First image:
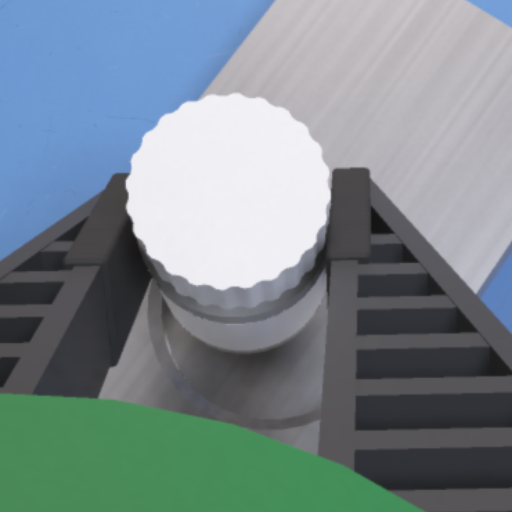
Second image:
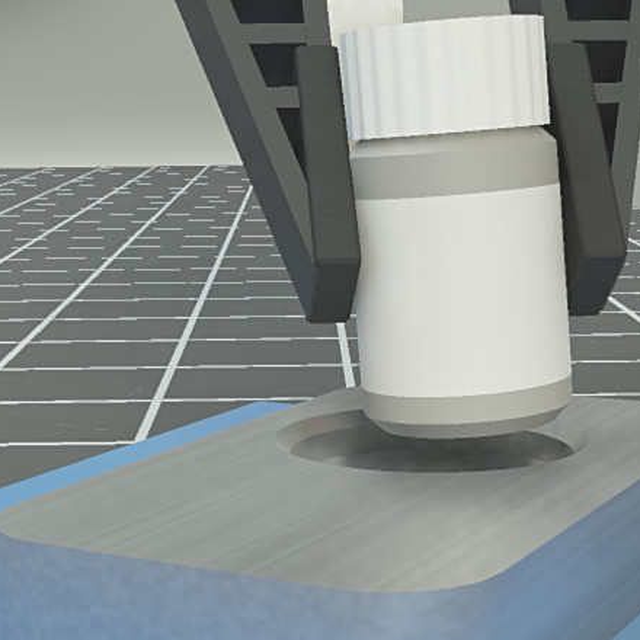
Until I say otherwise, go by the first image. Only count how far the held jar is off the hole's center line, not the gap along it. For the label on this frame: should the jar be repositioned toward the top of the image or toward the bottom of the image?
Bottom
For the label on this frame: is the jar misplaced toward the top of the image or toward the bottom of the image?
Top
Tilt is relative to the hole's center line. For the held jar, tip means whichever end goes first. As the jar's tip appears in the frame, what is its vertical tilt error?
Tip tilted up
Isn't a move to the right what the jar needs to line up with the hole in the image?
Yes
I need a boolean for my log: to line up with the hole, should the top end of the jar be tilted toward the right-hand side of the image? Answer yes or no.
no
